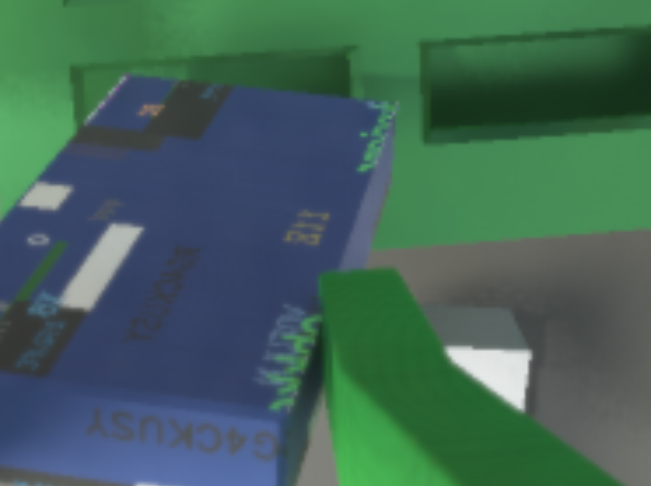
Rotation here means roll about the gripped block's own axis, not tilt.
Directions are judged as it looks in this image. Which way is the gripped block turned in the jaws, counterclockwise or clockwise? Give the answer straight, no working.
Clockwise

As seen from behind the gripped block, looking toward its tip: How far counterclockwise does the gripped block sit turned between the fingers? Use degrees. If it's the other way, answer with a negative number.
-5
